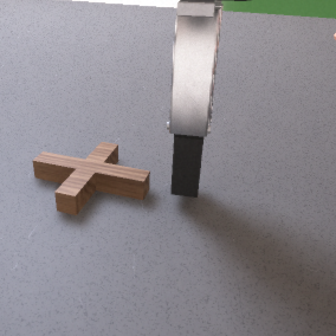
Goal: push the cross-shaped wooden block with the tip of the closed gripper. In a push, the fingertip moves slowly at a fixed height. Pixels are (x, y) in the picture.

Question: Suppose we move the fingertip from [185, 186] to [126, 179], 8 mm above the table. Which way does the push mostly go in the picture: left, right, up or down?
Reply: left

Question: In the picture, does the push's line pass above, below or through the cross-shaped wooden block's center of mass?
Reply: Through it

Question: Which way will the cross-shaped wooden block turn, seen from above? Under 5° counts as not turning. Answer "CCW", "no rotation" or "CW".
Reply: no rotation
